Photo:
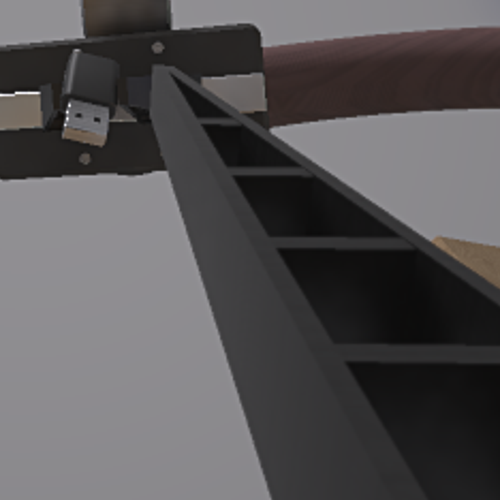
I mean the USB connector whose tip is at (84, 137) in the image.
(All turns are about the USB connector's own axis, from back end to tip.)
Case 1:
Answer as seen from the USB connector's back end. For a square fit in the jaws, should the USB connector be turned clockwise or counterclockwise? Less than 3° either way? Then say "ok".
clockwise
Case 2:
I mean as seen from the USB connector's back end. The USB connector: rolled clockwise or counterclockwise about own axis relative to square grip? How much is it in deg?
21° counterclockwise
